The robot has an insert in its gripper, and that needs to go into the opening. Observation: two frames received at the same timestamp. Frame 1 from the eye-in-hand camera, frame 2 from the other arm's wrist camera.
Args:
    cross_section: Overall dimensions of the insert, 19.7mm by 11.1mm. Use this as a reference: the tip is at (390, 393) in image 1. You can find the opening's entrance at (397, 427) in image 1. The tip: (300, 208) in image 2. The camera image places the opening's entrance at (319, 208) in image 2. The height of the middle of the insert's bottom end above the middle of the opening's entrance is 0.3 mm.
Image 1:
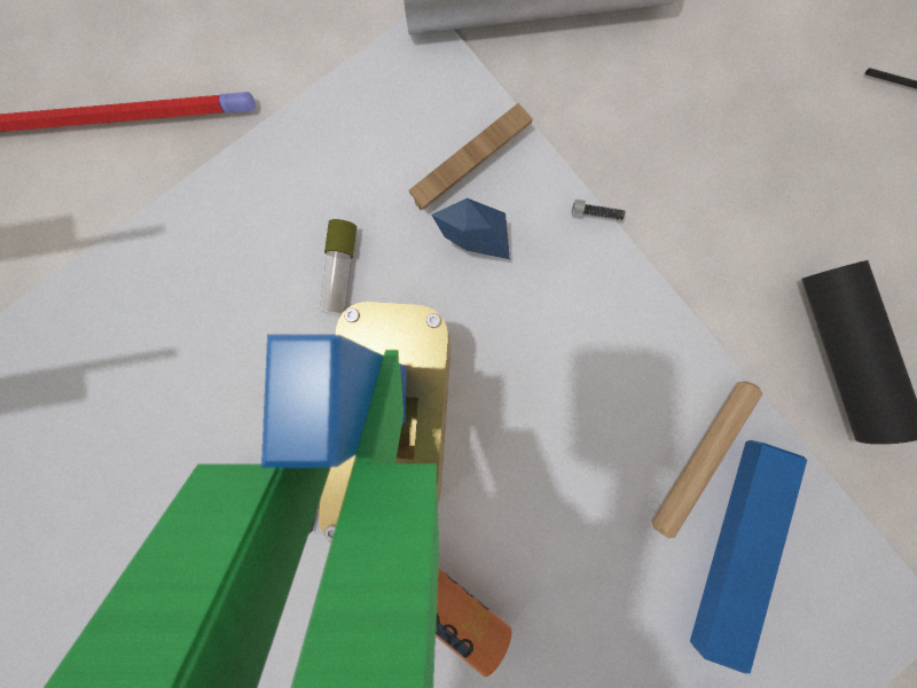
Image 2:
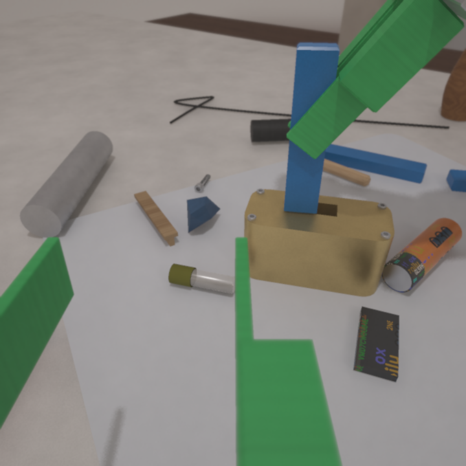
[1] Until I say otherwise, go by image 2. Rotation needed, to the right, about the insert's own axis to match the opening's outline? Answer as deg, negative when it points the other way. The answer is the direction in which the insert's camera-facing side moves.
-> -4

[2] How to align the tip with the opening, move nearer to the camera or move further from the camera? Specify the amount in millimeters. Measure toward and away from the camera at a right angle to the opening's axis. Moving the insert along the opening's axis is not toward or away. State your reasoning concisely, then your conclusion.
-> Tip at (300, 208), opening at (319, 208)
Gap along the axis ≈ 0.3 mm
Pushed straight in, it lands at (300, 209)
Its miss has a component of 3.1 px nearer to the camera
Scale that way ≈ 0.9 px/mm
Offset = 3.1 / 0.9 = 3.4 mm
Answer: 3.4 mm further

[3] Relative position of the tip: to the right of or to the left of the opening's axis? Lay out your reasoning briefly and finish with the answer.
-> Tip at (300, 208), opening at (319, 208)
Gap along the axis ≈ 0.3 mm
Pushed straight in, it lands at (300, 209)
Its miss has a component of 19.2 px to the left
Scale that way ≈ 1.64 px/mm
Offset = 19.2 / 1.64 = 11.7 mm
Answer: left

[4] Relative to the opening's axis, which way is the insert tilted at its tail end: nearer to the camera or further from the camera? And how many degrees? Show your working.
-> If it were straight, the insert would be seen about 56° from end-on
It's seen about 57° from end-on
Its tail end leans 57 - 56 = 1° further from the camera, so its tip points nearer to the camera
Answer: 1 degree further

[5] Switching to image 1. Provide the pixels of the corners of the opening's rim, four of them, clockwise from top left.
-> (382, 395), (418, 397), (413, 459), (377, 456)

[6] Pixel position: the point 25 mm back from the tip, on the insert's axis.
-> (378, 394)

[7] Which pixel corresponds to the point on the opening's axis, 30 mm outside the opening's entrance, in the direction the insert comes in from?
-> (382, 437)

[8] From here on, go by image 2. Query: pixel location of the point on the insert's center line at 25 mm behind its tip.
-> (304, 172)

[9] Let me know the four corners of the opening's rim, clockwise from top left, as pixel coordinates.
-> (302, 200), (337, 204), (337, 216), (300, 212)

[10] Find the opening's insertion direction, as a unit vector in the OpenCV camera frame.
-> [0.00, 0.79, 0.62]

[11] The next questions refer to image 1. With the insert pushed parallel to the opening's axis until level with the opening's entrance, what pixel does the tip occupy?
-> (390, 393)

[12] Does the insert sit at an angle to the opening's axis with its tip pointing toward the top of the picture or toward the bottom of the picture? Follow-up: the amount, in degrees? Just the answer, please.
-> 1 degree down
